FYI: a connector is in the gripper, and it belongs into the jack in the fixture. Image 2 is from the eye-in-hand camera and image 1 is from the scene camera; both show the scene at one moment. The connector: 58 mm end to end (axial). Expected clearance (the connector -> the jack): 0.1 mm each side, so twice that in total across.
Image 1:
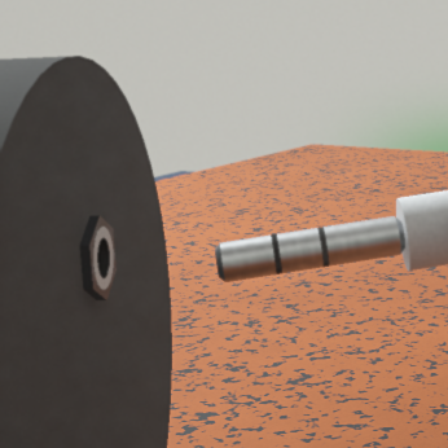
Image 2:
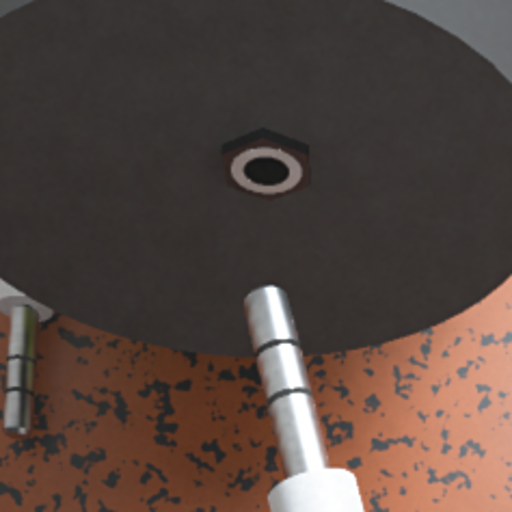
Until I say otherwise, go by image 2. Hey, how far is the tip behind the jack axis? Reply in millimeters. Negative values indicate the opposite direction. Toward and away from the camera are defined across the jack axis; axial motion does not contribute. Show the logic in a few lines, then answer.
Image 2: tip at (263, 295), jack at (266, 171)
Image 1: tip at (216, 263), jack at (103, 258)
Let g be the gap along the axis, d the offset away from image 2's camera, and s the offset to the right in image 2
s ≈ -0.1 mm
In image 2 it looks 15.8 mm out along the axis: 0.82 g + 0.58 d = 15.8
In image 1 it looks 1.4 mm across the axis (down is positive): 0.99 d - 0.14 s = 1.4
Solving: g = 18.3 mm, d = 1.4 mm
So: 1.4

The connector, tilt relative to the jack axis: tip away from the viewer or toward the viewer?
Away

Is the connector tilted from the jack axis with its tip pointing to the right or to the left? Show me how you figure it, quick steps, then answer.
Tip at (263, 295)
30 mm back along its center line: (311, 489)
If it were straight, that would be at (260, 501)
The difference has a component of 50.2 px to the right
At about 7.48 px/mm, that's 50.2 / 7.48 = 6.7 mm
Its back end leans asin(6.7 / 30) = 13° that way, so its tip points to the left
So: Left
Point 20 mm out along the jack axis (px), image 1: (227, 254)
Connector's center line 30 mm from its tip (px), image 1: (402, 234)
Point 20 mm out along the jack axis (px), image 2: (264, 301)
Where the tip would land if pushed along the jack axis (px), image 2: (265, 177)
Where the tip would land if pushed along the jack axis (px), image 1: (103, 266)
